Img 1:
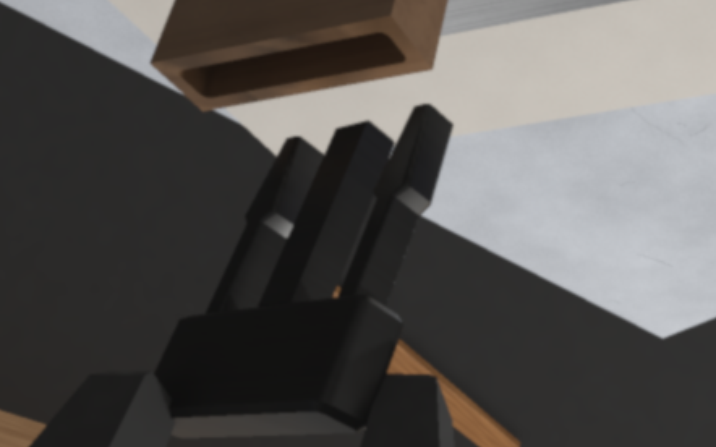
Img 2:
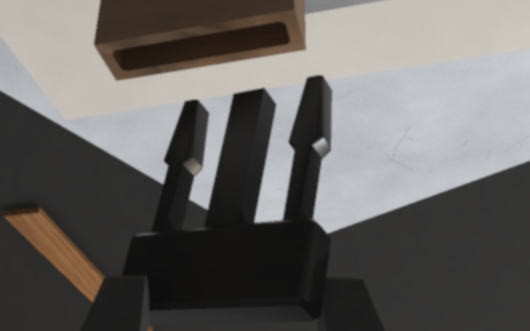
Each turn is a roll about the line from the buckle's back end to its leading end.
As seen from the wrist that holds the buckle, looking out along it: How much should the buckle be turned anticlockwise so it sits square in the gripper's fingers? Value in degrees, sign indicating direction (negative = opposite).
-29.0

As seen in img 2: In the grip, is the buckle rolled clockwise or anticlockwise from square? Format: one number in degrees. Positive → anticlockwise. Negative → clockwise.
29.0

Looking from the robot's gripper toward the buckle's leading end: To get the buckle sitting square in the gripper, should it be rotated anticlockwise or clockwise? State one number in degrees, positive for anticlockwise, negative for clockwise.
-29.0

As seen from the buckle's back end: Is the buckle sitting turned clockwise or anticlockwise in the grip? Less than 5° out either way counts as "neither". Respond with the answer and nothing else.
anticlockwise
